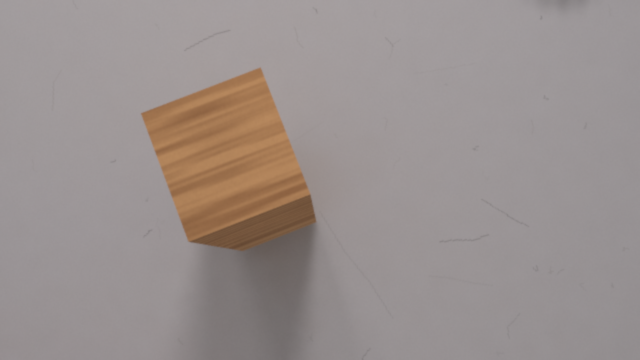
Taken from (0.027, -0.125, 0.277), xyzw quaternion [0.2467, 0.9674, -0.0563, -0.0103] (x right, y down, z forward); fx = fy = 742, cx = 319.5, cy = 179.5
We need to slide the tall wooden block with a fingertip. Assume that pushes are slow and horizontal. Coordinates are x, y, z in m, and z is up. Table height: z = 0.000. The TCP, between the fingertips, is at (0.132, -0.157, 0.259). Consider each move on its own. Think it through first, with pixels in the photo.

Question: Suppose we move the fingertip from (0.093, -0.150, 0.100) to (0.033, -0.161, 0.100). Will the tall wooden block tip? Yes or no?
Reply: Center of mass: (249, 180)
Path: (30, 305) to (229, 144)
The push is 0.100 m up, and the edge of the base is 0.015 m past the center of mass.
Tipping takes table friction over about 0.1, and most tables have more.
Answer: Yes

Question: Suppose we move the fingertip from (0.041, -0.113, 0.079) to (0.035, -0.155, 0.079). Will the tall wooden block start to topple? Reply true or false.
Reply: Center of mass: (249, 180)
Path: (301, 330) to (244, 181)
The push is 0.079 m up, and the edge of the base is 0.016 m past the center of mass.
Tipping takes table friction over about 0.2, and most tables have more.
Answer: true
